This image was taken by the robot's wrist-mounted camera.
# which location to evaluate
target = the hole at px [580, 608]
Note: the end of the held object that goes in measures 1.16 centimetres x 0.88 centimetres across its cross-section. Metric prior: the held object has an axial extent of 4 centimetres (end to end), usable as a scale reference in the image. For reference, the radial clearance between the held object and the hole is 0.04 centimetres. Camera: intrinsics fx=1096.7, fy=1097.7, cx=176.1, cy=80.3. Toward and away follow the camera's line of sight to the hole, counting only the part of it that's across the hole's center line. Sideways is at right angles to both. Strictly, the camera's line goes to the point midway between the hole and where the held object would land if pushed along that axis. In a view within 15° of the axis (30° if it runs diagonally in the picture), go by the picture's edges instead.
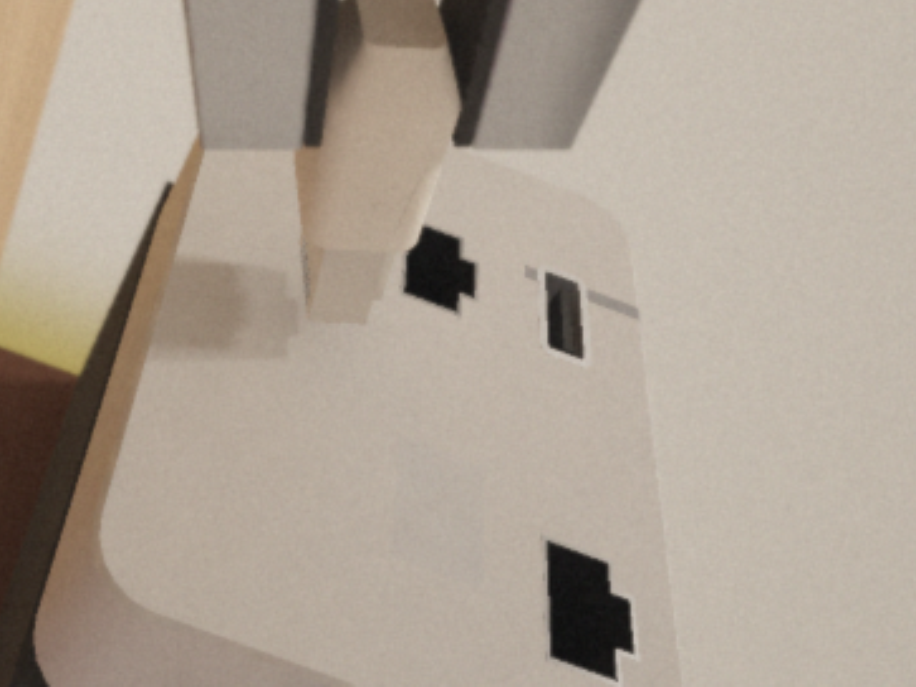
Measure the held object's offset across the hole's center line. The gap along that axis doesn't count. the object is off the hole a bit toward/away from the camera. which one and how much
away, 2.7 mm

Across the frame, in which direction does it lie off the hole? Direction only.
left

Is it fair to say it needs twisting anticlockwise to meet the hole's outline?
No

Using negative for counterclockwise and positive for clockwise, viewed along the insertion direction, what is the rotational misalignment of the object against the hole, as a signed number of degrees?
-13°

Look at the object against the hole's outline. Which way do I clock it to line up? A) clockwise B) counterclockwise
A

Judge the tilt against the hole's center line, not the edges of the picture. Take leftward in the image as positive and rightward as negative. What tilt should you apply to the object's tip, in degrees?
11°

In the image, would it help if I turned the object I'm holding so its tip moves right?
No

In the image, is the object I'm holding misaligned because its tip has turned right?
Yes
